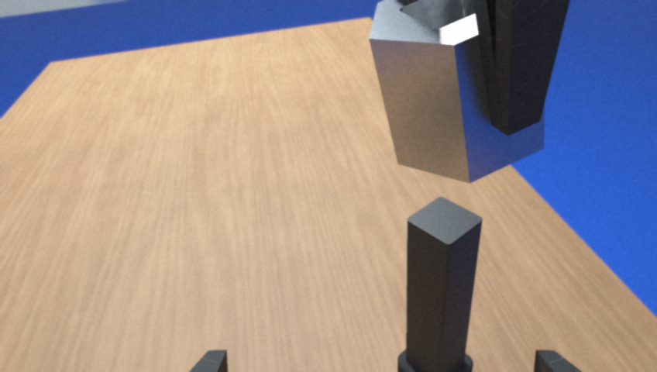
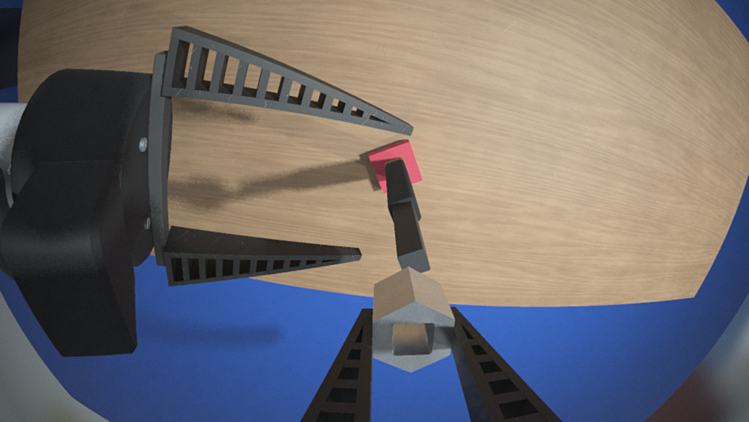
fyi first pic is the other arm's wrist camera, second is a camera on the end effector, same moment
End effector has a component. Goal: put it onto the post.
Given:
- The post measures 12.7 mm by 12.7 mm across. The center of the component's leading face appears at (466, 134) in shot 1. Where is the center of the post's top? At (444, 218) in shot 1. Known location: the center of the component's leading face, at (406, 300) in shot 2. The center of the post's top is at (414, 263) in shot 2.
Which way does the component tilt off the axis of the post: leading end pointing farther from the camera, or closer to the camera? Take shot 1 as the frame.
farther
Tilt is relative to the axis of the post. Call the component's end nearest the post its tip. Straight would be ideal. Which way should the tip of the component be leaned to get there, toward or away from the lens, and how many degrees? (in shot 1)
Toward the lens, 7°
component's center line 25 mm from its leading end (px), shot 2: (412, 338)
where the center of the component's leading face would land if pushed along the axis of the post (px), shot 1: (457, 232)
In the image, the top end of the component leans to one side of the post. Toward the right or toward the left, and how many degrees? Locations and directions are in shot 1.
Toward the left, 9°
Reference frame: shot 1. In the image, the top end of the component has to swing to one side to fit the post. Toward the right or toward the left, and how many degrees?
Toward the right, 9°
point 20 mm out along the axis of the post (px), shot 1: (449, 144)
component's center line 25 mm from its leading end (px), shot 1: (452, 7)
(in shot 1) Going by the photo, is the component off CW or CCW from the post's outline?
It's off 21° CW.
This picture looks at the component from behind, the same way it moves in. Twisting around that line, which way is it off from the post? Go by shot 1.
Clockwise.
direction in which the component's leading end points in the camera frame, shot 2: [0.00, -0.22, 0.98]
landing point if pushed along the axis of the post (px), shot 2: (402, 264)
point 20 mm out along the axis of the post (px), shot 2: (419, 291)
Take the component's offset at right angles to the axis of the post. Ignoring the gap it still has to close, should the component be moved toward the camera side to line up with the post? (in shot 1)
No
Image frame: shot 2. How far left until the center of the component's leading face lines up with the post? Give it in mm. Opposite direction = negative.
-5
